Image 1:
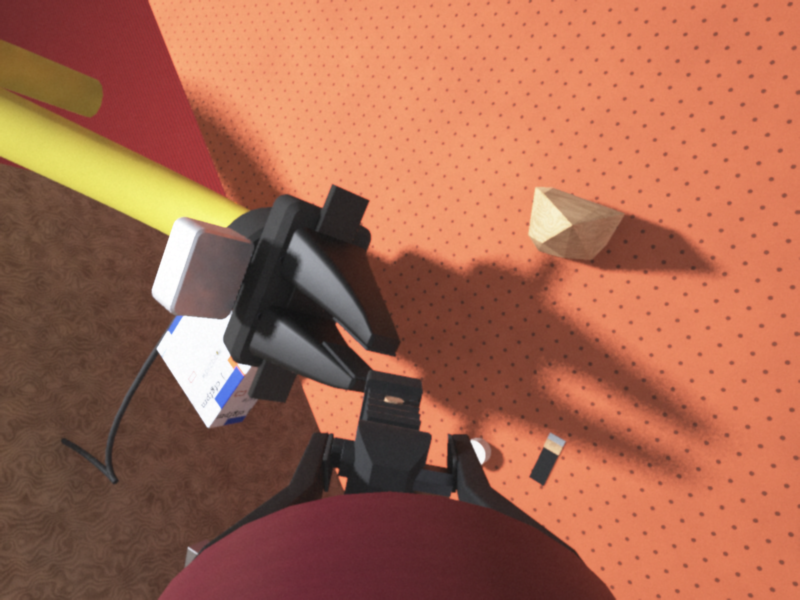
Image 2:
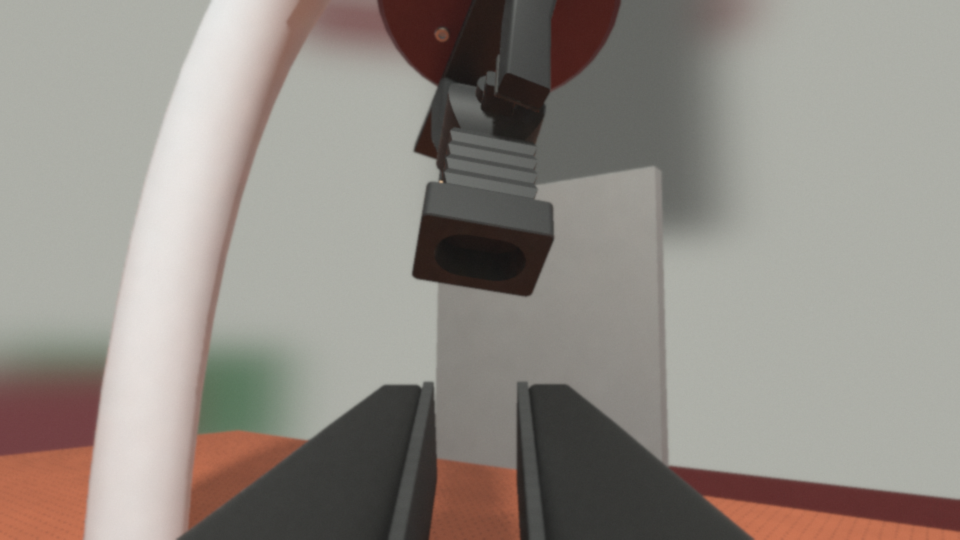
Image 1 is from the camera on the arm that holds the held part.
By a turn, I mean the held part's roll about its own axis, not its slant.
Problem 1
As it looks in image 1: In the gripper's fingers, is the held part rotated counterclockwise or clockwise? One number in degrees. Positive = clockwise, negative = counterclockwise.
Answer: 11
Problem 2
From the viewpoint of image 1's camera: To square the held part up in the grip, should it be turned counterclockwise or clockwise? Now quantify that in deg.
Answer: Counterclockwise, 11°
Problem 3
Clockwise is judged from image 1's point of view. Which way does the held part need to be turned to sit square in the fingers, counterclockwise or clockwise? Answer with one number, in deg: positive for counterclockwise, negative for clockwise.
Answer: 11
